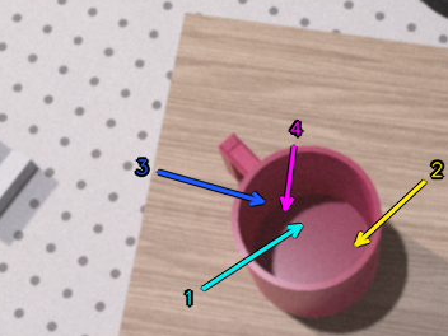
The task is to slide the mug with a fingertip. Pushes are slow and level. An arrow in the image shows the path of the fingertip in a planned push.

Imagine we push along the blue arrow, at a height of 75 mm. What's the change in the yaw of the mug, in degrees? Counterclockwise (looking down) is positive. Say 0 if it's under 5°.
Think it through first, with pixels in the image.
The push goes from [159, 172] to [262, 201].
In the image, it goes mostly right.
The center of mass is at [303, 231]. Projected to the push's height, it's at [299, 211].
The push's line passes through the center of mass.
Pushing right, through the center of mass, slides it with almost no turn.
Answer: 0
